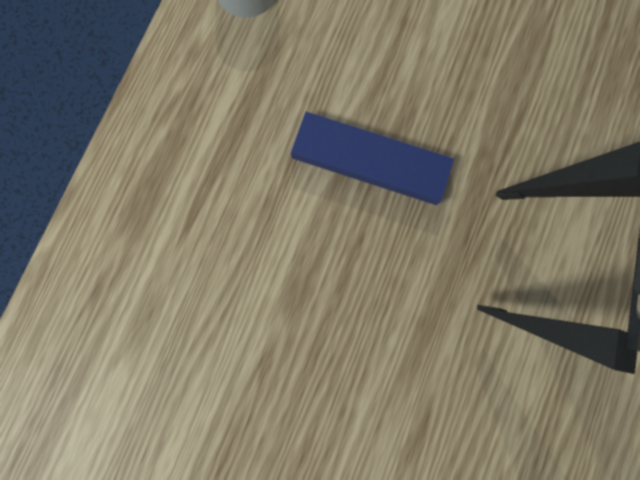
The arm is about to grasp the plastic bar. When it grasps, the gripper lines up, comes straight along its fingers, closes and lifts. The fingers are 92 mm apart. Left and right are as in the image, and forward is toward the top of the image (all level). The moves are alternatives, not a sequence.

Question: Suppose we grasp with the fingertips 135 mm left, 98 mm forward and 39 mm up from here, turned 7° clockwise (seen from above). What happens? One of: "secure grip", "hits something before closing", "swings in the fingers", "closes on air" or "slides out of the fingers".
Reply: closes on air

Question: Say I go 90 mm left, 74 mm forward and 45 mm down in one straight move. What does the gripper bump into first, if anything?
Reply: The plastic bar

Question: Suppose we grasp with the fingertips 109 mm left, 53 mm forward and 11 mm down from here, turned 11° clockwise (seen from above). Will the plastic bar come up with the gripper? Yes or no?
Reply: No

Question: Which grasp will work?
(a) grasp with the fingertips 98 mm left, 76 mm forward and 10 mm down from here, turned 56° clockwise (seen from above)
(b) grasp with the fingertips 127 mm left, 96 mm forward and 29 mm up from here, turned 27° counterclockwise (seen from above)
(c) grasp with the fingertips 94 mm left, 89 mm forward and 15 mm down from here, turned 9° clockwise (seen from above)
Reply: (c)

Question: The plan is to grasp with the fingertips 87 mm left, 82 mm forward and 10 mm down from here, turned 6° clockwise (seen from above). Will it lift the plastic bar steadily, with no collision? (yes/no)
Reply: yes

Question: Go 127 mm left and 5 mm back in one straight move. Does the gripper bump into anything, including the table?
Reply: No.
